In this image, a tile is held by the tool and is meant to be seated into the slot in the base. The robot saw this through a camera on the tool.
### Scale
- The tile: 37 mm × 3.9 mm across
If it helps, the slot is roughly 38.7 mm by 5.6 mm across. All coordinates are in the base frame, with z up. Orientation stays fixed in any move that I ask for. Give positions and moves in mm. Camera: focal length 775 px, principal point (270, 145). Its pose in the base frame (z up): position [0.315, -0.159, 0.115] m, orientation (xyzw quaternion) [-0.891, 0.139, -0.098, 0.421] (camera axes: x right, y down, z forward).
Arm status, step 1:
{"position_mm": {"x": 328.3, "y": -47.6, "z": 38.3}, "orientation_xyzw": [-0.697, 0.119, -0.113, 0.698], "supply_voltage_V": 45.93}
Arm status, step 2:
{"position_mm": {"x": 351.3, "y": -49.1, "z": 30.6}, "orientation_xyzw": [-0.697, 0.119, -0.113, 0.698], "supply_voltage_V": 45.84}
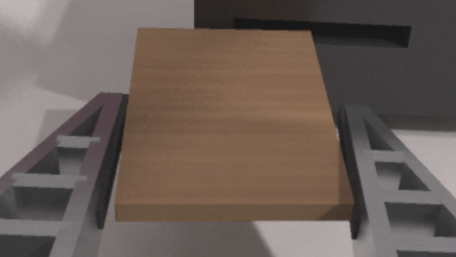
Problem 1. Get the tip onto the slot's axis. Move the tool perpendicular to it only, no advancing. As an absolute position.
{"x": 371.2, "y": -55.9, "z": 31.8}
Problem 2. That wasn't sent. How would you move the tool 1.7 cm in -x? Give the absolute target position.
{"x": 334.3, "y": -49.1, "z": 30.6}
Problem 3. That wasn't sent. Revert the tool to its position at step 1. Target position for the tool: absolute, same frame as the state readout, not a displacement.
{"x": 328.3, "y": -47.6, "z": 38.3}
